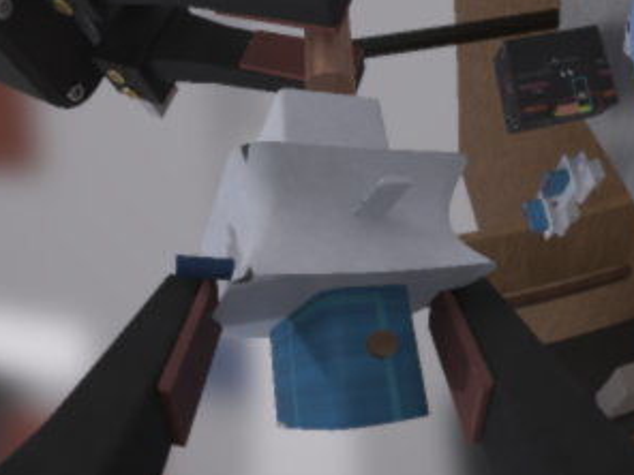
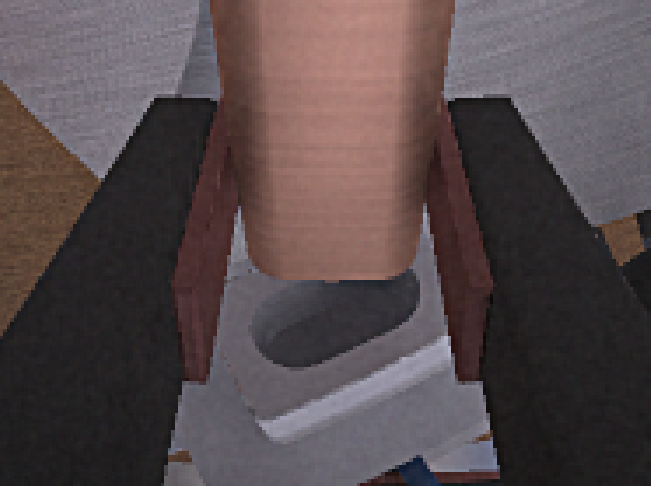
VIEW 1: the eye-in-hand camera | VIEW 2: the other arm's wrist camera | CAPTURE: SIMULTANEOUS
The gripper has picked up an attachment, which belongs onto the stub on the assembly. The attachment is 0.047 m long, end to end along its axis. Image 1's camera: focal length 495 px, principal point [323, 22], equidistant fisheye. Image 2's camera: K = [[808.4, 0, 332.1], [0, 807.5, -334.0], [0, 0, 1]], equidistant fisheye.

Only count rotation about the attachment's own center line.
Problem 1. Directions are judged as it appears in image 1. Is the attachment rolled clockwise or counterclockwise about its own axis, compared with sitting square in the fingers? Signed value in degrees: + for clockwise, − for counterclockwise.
18
